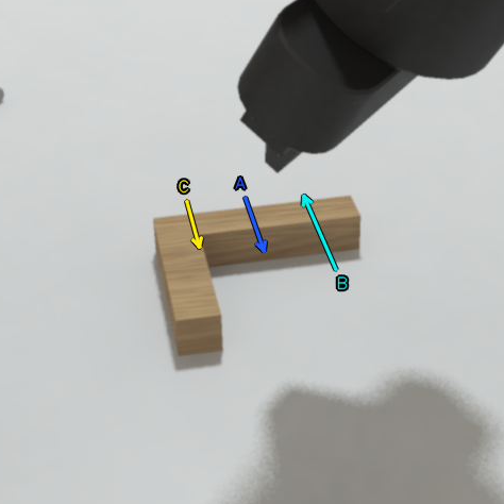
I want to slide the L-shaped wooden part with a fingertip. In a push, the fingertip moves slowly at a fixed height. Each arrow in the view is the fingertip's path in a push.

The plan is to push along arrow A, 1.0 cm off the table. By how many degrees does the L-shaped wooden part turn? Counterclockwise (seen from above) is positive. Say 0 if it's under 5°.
-27
